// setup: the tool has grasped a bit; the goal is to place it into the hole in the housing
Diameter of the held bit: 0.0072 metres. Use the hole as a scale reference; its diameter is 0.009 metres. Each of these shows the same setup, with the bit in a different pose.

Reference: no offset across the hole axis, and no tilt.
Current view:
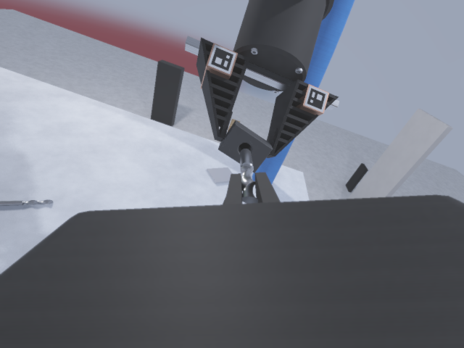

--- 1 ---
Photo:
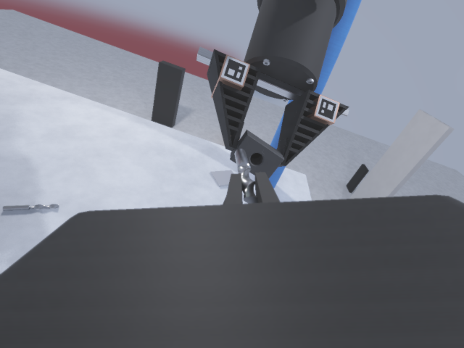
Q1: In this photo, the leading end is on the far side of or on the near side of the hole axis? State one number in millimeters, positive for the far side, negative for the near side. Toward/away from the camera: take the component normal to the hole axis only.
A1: -8.6

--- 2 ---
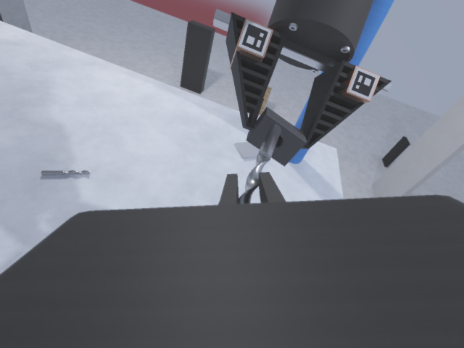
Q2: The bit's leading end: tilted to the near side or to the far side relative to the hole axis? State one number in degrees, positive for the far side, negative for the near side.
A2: -12.0
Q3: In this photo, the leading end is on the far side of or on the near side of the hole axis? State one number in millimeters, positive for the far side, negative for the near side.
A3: -9.4

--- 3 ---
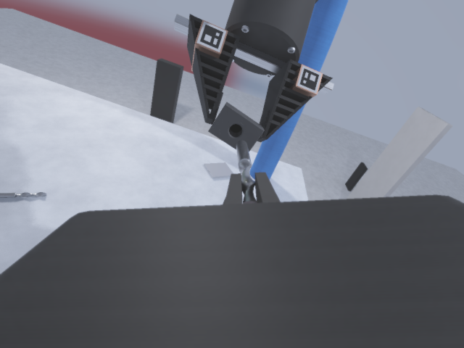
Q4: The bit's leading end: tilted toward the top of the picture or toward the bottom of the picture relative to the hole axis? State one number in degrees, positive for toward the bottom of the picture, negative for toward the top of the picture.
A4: -6.7
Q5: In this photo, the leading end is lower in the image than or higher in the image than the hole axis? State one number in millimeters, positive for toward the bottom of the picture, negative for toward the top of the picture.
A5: +7.3

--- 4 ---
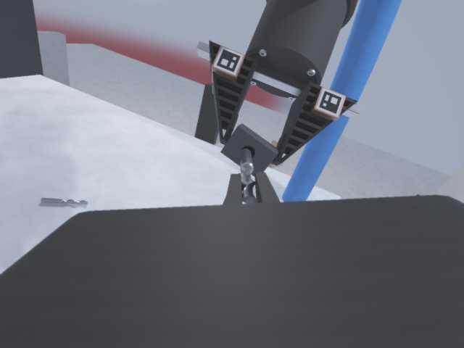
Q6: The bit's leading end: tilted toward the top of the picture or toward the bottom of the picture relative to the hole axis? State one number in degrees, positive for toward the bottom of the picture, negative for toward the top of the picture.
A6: -5.2
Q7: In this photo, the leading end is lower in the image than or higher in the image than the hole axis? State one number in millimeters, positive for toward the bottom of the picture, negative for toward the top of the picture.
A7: +0.3

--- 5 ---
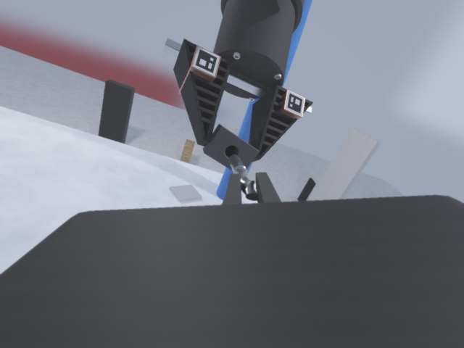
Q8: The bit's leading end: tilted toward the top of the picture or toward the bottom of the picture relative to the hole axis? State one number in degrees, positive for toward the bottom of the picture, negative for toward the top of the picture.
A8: -0.2
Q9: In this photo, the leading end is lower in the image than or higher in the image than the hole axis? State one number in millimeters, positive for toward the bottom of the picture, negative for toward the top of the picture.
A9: +3.8

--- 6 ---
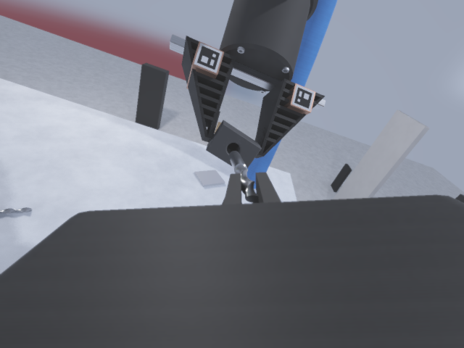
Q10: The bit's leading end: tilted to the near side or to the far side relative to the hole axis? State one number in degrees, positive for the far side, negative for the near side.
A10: +0.3
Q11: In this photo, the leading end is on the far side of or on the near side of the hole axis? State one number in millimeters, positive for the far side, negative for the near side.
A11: +2.3

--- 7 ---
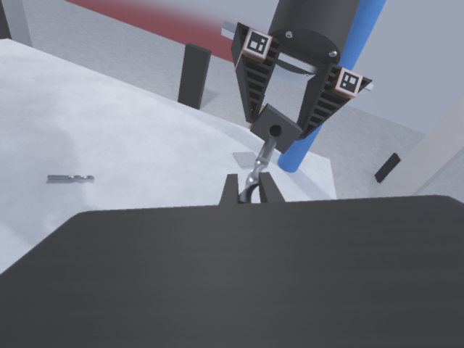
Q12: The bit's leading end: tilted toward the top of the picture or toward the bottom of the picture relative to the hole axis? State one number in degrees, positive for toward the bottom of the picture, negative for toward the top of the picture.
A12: -6.0
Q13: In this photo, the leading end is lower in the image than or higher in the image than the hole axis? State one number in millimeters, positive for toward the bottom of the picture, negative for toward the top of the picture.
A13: +0.7
